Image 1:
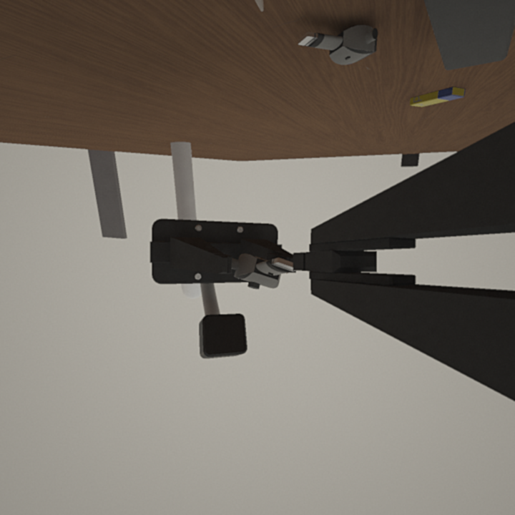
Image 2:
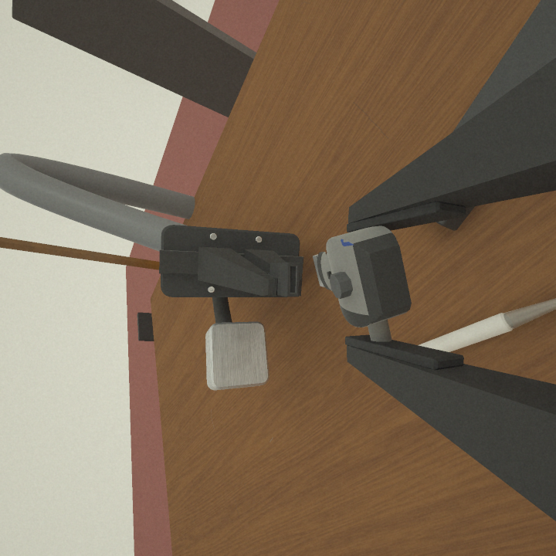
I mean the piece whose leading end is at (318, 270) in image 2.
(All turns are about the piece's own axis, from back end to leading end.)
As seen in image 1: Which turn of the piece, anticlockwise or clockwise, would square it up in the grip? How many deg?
anticlockwise, 17°
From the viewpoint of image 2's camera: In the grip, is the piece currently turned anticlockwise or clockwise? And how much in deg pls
anticlockwise, 17°
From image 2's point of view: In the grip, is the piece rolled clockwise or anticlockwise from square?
anticlockwise
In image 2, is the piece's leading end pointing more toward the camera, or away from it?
away
